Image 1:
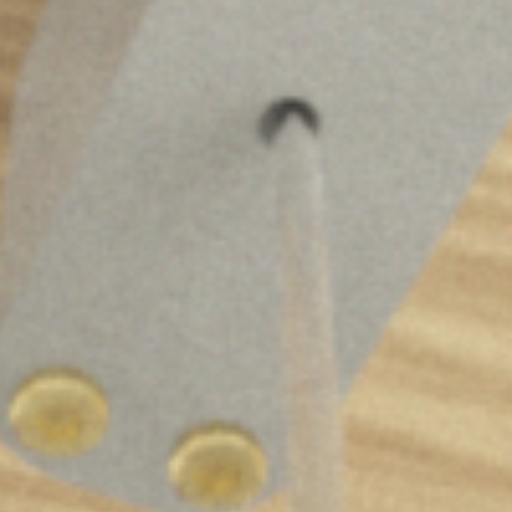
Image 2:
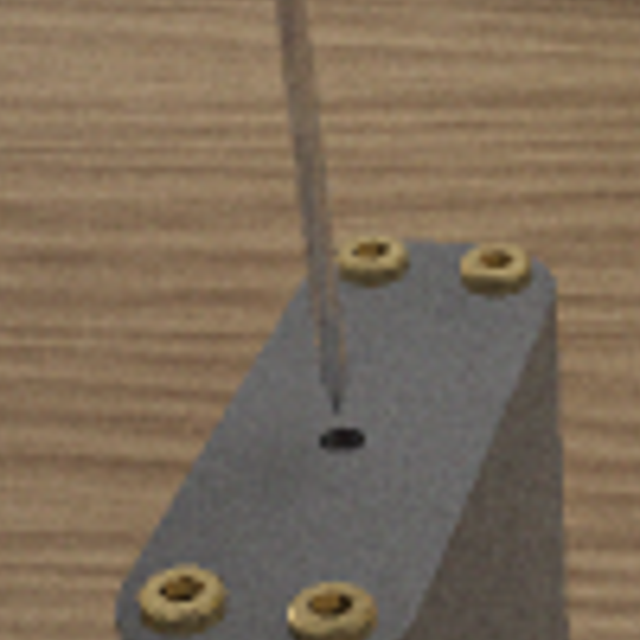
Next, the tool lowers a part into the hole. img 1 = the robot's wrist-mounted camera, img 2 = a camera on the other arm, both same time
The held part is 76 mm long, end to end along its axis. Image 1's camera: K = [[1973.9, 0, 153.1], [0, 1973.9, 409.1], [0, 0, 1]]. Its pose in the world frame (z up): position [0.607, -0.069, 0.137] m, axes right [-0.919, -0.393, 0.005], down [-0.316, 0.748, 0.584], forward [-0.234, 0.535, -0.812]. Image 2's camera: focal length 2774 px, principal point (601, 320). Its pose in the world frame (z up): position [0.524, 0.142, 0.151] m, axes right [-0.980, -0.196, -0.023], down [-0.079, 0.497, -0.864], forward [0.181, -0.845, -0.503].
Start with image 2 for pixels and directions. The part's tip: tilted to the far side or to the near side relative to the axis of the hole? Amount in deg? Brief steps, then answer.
Tip at (339, 415)
30 mm back along its center line: (296, 54)
If it were straight, that would be at (308, 49)
The difference has a component of 4.3 px to the near side
At about 5.98 px/mm, that's 4.3 / 5.98 = 0.7 mm
Its tail end leans asin(0.7 / 30) = 1° that way, so its tip points to the far side
Final answer: far side, 1°

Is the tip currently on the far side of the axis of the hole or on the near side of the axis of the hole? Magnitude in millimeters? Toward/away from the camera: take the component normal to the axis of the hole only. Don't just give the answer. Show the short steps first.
Image 2: tip at (339, 415), hole at (342, 439)
Image 1: tip at (292, 115), hole at (289, 125)
Let g be the gap along the axis, d the offset away from image 2's camera, and s the offset to the right in image 2
s ≈ -0.1 mm
In image 2 it looks 1.8 mm out along the axis: 0.84 g + 0.53 d = 1.8
In image 1 it looks -0.5 mm out along the axis: 0.47 g - 0.86 d + 0.21 s = -0.5
Solving: g = 1.3 mm, d = 1.3 mm
Final answer: far side, 1.3 mm

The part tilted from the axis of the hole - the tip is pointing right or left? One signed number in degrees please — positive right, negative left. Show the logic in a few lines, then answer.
Tip at (339, 415)
30 mm back along its center line: (296, 54)
If it were straight, that would be at (308, 49)
The difference has a component of 12.3 px left
At about 14.5 px/mm, that's 12.3 / 14.5 = 0.8 mm
Its tail end leans asin(0.8 / 30) = 2° that way, so its tip points right
Final answer: 2

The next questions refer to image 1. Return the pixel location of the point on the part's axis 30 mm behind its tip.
(314, 457)

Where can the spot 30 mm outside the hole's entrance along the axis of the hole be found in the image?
(332, 451)

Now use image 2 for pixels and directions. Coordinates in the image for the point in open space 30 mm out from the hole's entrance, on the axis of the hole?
(311, 74)

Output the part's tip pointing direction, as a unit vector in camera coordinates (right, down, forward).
[0.05, 0.85, 0.53]

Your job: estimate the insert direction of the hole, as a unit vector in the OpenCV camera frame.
[0.02, 0.86, 0.50]

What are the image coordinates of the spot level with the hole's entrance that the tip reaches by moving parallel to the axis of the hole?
(340, 430)

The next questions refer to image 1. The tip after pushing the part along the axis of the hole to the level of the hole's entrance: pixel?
(291, 104)
